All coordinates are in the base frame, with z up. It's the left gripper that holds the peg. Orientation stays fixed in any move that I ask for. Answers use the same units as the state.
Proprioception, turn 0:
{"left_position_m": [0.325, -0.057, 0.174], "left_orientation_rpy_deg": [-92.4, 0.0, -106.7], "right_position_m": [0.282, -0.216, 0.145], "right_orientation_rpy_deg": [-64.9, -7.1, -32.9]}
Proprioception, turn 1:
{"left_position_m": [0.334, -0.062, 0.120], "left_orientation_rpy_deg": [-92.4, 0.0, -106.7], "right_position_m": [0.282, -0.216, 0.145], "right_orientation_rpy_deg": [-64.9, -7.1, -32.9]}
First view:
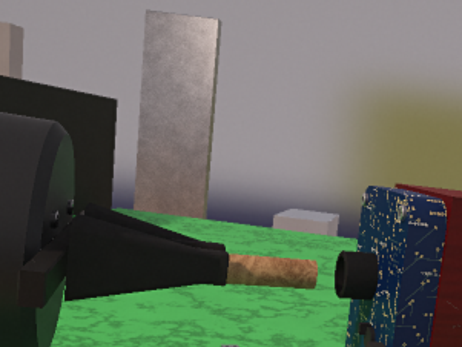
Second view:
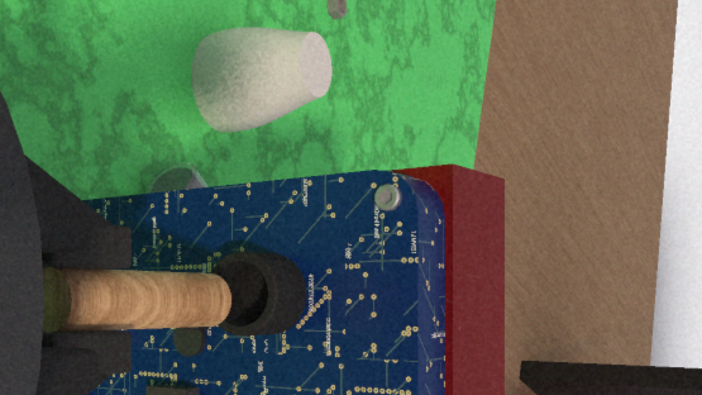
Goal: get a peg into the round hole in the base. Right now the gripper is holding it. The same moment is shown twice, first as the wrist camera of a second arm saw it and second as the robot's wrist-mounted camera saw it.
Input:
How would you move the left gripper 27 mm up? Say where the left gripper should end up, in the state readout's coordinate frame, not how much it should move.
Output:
[0.334, -0.062, 0.147]

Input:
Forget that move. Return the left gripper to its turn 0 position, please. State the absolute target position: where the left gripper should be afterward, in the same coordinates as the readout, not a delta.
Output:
[0.325, -0.057, 0.174]
